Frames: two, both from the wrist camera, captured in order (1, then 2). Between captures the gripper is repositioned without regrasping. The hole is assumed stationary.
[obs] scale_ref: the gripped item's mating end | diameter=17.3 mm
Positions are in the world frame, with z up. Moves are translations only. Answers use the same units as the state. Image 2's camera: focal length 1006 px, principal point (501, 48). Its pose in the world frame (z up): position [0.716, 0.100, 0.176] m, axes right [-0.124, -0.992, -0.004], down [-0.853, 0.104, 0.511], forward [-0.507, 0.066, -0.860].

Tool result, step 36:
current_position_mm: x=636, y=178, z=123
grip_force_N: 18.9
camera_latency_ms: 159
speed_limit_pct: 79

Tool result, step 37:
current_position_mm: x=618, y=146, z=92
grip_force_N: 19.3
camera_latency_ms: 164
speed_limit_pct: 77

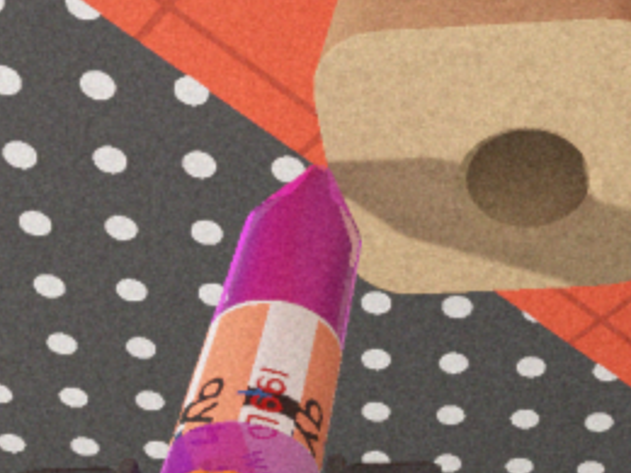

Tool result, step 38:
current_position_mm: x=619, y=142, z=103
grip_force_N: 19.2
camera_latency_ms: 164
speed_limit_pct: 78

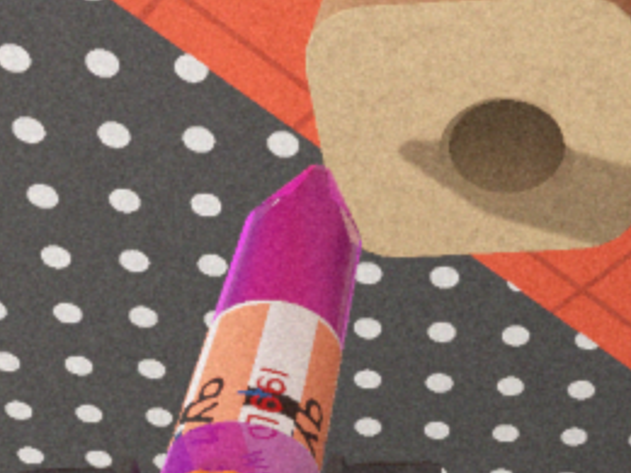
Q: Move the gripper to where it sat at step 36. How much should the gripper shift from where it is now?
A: x=17, y=36, z=20

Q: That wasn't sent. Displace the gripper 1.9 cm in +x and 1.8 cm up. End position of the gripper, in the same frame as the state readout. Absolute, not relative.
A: x=638, y=142, z=121
